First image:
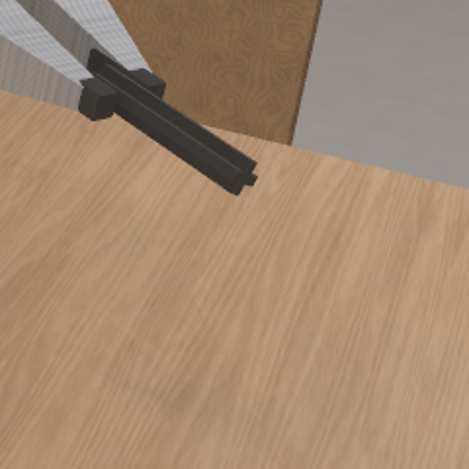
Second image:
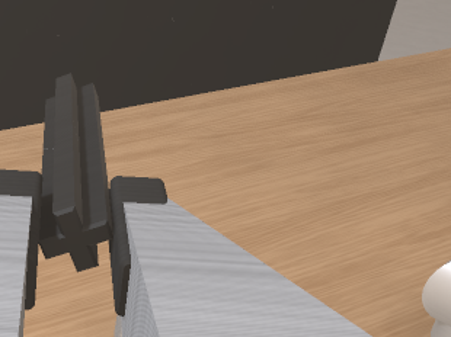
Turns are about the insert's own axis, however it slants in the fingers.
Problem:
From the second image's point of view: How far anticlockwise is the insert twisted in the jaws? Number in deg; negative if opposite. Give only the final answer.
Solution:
+24
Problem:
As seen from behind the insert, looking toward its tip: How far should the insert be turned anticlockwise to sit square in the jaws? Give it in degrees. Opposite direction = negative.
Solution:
-24
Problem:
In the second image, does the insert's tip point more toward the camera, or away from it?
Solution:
Away
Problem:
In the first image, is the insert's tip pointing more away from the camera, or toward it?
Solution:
Toward
